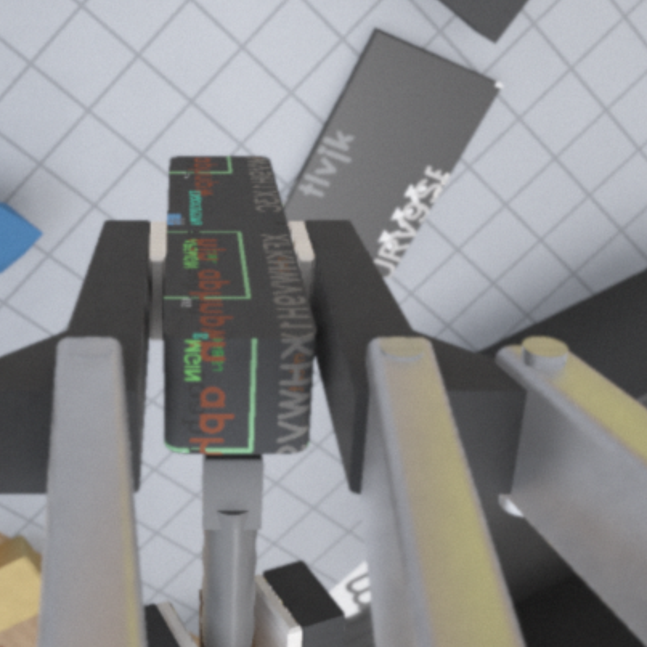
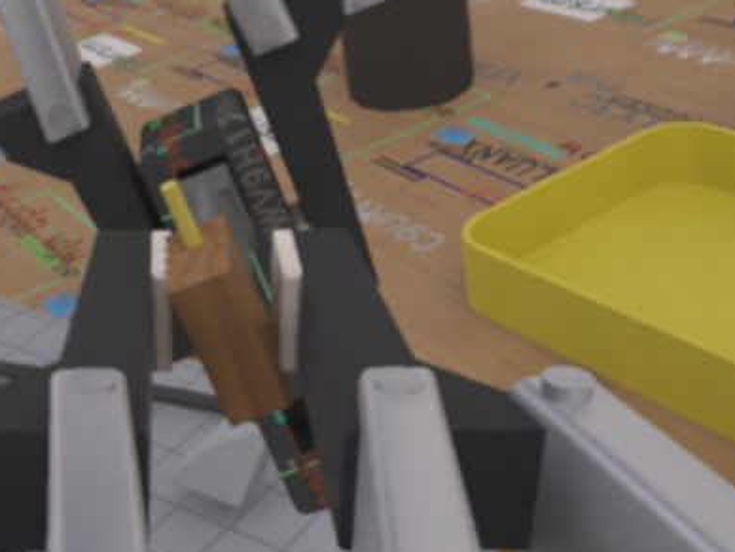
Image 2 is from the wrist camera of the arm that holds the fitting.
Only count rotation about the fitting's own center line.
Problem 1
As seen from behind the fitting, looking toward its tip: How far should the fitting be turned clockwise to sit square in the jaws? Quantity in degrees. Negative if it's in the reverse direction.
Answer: 23
